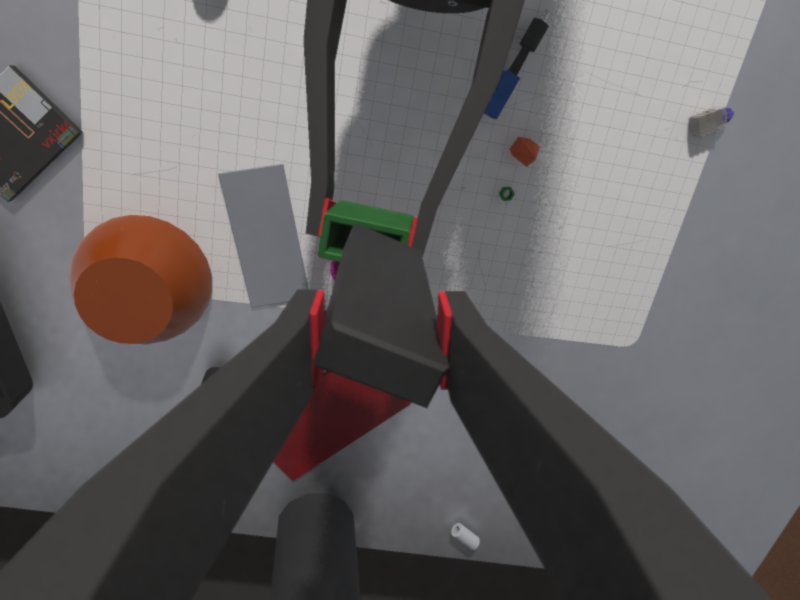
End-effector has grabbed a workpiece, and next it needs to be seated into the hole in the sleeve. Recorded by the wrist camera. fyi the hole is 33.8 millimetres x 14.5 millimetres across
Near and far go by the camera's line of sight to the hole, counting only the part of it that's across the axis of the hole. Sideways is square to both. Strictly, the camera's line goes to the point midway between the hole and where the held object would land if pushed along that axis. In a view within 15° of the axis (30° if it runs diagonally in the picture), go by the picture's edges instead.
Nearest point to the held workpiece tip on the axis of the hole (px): x=362, y=246
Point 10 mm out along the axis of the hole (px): x=360, y=249
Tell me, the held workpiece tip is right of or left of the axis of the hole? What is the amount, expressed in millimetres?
8.9 mm right
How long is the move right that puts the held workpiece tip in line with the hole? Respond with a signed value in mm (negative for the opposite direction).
-8.9
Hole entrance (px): x=363, y=244
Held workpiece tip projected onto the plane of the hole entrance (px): x=382, y=247
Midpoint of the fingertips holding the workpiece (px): x=381, y=325
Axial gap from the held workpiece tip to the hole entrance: 3.2 mm
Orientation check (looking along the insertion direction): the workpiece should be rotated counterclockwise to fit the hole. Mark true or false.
True
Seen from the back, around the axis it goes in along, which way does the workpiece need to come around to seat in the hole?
Counterclockwise
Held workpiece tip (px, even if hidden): x=382, y=249
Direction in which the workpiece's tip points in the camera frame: [-0.01, -0.35, 0.94]
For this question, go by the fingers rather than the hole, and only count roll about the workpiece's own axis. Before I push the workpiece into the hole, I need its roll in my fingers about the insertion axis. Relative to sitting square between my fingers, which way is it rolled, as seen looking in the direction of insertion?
Clockwise
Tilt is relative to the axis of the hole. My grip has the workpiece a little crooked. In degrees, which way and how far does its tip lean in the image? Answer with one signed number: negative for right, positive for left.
6°
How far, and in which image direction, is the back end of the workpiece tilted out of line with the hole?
6° to the right
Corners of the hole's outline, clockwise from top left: x=330, y=222, x=401, y=237, x=395, y=266, x=325, y=251
